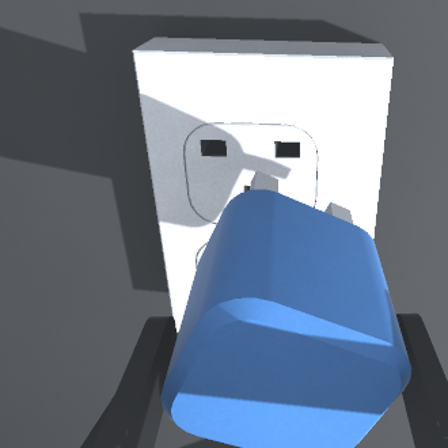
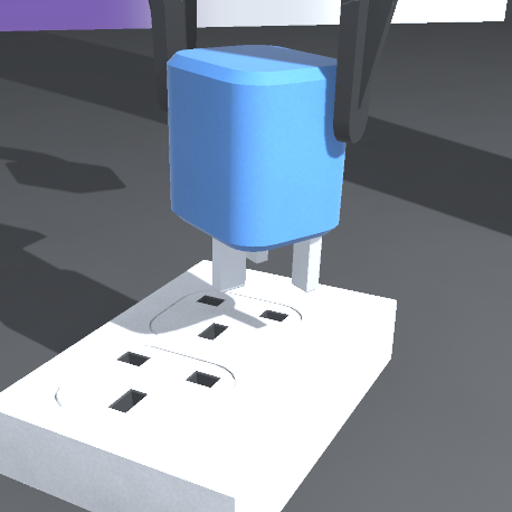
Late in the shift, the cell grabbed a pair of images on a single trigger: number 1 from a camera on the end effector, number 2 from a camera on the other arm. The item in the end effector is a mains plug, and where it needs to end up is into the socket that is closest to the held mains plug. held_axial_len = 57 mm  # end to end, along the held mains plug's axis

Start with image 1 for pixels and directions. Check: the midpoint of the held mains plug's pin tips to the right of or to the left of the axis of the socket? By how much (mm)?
right, 12.1 mm
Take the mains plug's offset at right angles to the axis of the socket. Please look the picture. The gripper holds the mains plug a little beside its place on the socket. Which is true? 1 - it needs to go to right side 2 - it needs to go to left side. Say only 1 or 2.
2
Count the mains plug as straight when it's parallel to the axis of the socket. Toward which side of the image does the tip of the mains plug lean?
Left
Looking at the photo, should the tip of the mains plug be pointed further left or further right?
It should be pointed further right.
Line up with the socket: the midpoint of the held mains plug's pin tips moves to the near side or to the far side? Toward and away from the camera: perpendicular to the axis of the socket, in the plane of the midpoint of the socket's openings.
near side
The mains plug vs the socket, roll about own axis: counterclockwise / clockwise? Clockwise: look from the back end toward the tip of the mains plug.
clockwise
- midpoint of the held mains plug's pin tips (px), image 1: (286, 222)
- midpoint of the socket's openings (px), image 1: (251, 177)
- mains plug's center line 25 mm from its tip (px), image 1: (286, 279)
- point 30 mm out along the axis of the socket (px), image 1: (239, 230)
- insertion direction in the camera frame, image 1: [-0.01, -0.47, 0.88]
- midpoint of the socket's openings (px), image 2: (226, 320)
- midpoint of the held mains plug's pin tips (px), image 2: (251, 281)
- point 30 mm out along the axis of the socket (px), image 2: (223, 223)
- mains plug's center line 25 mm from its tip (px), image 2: (254, 191)
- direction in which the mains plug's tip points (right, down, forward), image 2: [-0.02, 0.87, 0.49]
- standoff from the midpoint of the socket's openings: 17.3 mm
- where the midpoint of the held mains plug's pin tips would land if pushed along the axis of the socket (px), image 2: (251, 336)
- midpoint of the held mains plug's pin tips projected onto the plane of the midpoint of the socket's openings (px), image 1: (288, 193)
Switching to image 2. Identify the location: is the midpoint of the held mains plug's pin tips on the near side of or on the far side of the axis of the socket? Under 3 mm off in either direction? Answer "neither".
near side
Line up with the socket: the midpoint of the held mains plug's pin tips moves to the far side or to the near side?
far side
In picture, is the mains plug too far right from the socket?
Yes
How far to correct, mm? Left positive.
7.4 mm
